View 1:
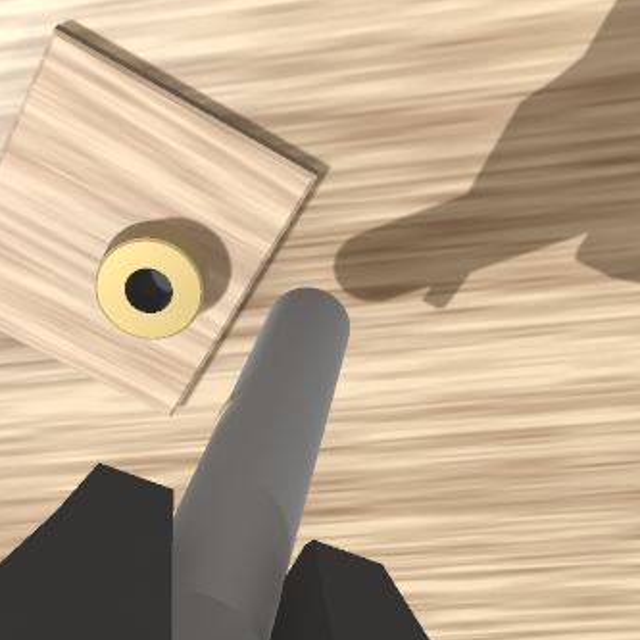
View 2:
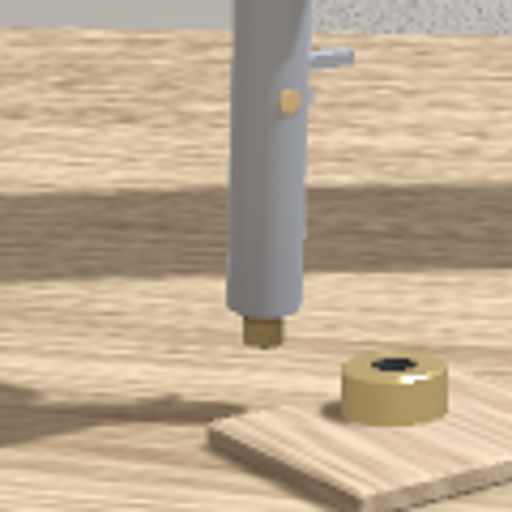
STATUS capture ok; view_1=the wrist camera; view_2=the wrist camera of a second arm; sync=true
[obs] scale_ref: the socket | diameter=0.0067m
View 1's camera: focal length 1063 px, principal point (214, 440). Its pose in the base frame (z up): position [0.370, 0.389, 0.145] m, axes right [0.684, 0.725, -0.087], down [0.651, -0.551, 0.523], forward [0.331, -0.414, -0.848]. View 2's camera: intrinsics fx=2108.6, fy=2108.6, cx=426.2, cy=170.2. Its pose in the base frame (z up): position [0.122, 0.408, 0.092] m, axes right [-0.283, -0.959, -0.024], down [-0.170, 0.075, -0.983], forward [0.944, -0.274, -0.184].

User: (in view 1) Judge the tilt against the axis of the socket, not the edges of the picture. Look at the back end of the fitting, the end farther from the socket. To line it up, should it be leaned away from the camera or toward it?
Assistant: Away
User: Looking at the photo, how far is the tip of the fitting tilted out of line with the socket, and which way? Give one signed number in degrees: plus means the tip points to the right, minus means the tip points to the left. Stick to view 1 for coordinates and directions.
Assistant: 7°
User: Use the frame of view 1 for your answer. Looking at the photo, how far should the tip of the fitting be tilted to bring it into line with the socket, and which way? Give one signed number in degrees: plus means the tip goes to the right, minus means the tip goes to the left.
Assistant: -7°
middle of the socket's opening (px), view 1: (148, 290)
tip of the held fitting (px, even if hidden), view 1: (313, 312)
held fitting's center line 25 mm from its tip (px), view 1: (286, 386)
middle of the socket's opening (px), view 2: (394, 364)
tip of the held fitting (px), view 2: (262, 341)
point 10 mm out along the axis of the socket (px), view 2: (392, 295)
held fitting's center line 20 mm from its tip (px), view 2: (266, 212)
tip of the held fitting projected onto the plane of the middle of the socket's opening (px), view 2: (263, 345)
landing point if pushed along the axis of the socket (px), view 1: (313, 310)
